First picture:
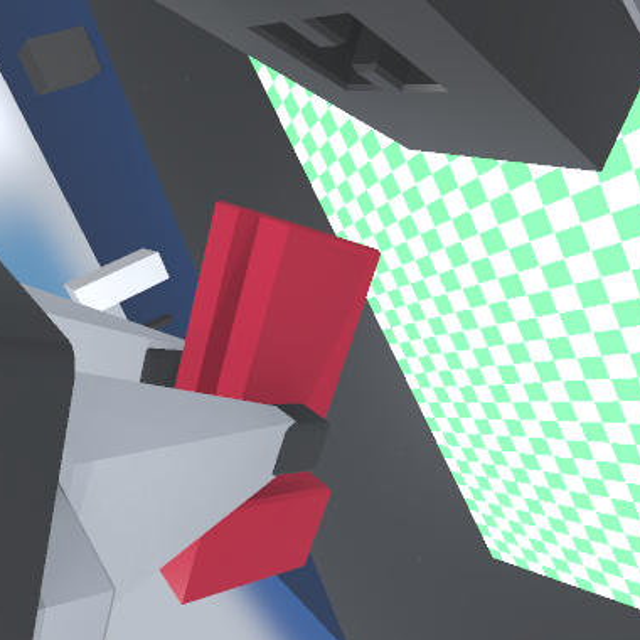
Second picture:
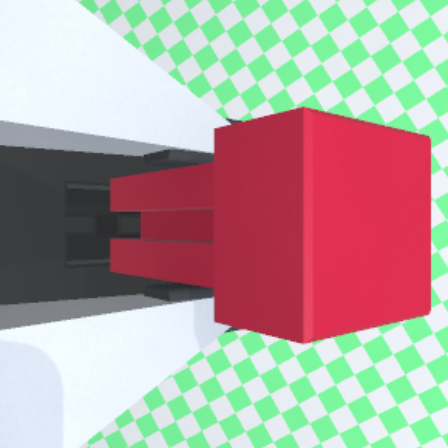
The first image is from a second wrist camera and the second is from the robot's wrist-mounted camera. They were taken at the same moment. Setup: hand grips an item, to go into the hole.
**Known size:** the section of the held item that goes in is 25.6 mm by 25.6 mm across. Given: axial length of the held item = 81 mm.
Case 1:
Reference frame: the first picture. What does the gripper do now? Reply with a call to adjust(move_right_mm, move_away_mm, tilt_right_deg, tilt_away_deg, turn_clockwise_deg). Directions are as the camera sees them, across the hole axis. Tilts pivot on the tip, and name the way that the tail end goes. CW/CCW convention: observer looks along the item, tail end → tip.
adjust(0.1, -0.3, 0, 0, 0)
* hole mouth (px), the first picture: (347, 59)
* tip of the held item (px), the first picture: (299, 224)
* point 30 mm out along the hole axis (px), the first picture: (300, 221)
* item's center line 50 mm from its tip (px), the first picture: (240, 435)
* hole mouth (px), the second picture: (107, 224)
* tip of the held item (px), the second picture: (151, 225)
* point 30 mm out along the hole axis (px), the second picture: (149, 224)
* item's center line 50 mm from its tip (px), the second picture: (262, 225)
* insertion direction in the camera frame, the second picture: [-0.67, 0.00, 0.74]
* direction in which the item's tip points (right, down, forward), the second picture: [-0.68, 0.00, 0.73]
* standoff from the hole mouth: 30.6 mm
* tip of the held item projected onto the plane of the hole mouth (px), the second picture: (108, 225)
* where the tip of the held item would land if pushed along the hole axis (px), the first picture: (346, 60)
